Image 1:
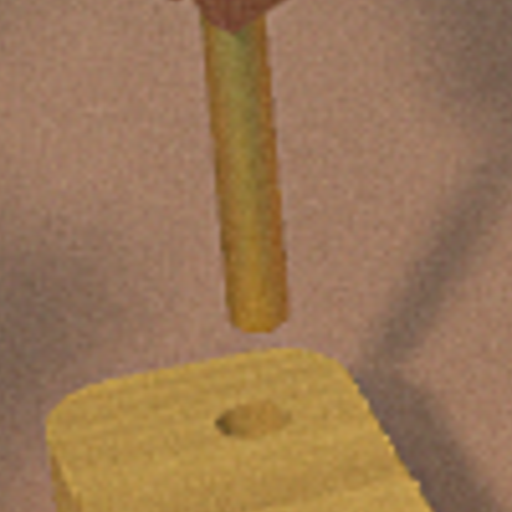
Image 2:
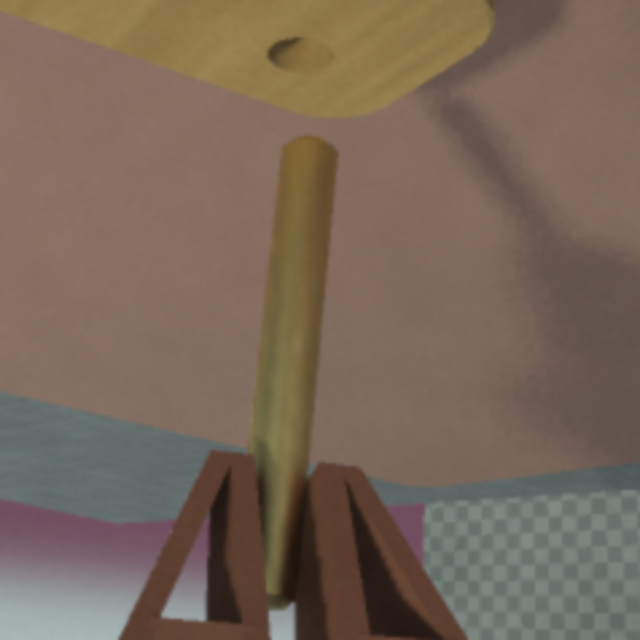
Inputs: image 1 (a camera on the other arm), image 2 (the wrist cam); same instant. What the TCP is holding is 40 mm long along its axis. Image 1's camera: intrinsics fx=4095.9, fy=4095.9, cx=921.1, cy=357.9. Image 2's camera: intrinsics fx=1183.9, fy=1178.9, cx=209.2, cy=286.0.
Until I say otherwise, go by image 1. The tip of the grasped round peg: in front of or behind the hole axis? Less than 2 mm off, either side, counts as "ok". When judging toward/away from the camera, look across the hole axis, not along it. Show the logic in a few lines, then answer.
Image 1: leading end at (259, 323), hole at (252, 420)
Image 2: leading end at (310, 144), hole at (300, 55)
Let g be the gap along the axis, d the offset away from image 1's camera, and s the offset to the right in image 1
s ≈ 1.4 mm
In image 1 it looks 7.7 mm out along the axis: 0.88 g + 0.48 d = 7.7
In image 2 it looks 1.4 mm across the axis (right is positive): 0.74 d - 0.67 s = 1.4
Solving: g = 7.0 mm, d = 3.2 mm
Final answer: Behind
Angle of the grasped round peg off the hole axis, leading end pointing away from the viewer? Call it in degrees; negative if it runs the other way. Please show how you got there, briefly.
Leading end at (259, 323)
20 mm back along its center line: (240, 103)
If it were straight, that would be at (235, 99)
The difference has a component of 4.1 px toward the viewer
At about 5.3 px/mm, that's 4.1 / 5.3 = 0.8 mm
Its back end leans asin(0.8 / 20) = 2° that way, so its leading end points away from the viewer
Final answer: 2
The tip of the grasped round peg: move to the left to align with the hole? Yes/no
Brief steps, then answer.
Leading end at (259, 323), hole at (252, 420)
Gap along the axis ≈ 7.1 mm
Pushed straight in, it lands at (267, 399)
Its miss has a component of 17.1 px to the right
Scale that way ≈ 12.45 px/mm
Offset = 17.1 / 12.45 = 1.4 mm
Final answer: Yes
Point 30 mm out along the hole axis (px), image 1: (215, 83)
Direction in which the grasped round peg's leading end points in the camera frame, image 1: [-0.01, 0.86, 0.51]
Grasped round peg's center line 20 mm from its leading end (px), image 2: (288, 359)
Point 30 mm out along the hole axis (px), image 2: (279, 384)
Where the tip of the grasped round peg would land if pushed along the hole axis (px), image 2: (314, 74)
